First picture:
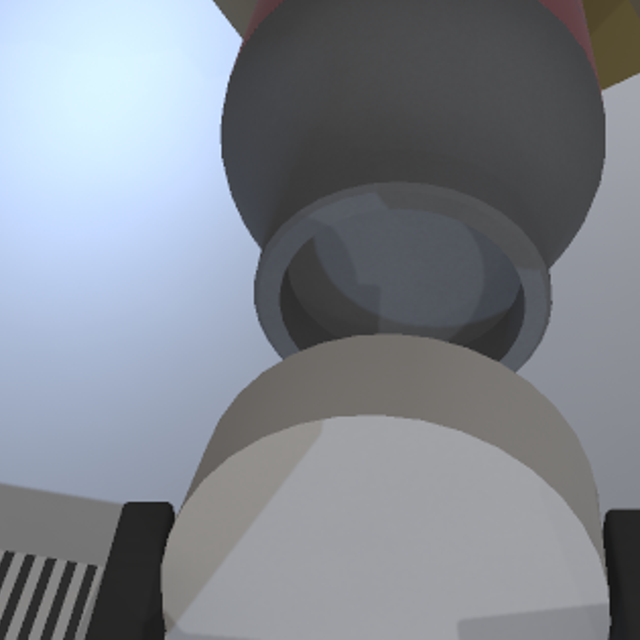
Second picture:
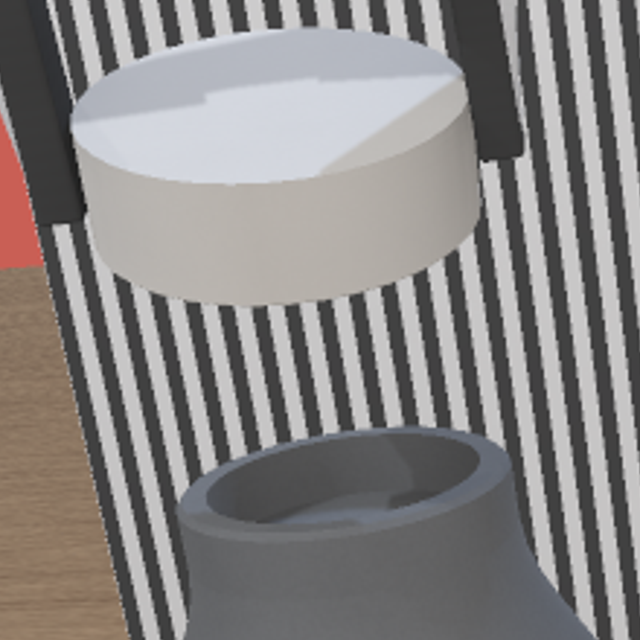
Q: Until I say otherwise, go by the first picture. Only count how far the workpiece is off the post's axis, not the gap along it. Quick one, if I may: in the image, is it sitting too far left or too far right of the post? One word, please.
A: right
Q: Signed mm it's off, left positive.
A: -1.1 mm
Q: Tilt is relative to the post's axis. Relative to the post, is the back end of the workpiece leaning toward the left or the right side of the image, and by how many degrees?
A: Toward the left side, 3.5 degrees
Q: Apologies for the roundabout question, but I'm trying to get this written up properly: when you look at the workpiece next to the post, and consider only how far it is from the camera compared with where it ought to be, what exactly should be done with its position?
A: Move it closer to the camera
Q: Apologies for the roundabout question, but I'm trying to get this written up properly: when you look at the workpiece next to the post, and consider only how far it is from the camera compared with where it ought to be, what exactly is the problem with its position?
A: It's too far from the camera
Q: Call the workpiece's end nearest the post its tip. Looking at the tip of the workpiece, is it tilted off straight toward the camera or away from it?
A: Away
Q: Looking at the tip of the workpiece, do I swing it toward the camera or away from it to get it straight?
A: Toward
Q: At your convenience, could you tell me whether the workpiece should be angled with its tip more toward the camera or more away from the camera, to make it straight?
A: Toward
